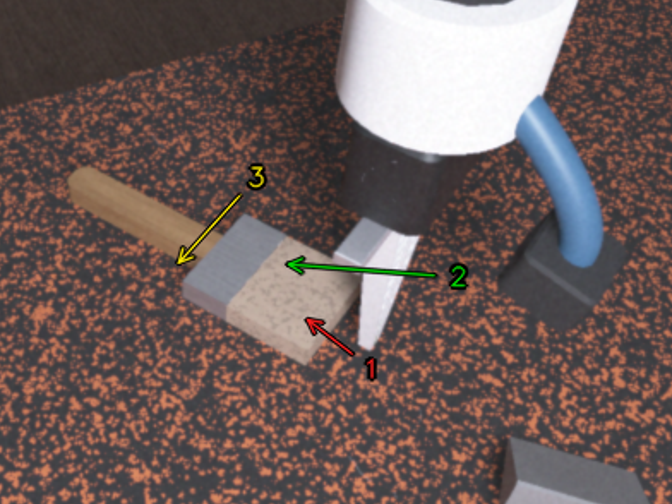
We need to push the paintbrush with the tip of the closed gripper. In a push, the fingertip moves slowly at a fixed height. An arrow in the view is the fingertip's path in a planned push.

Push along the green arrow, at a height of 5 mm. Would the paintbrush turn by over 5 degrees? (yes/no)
yes
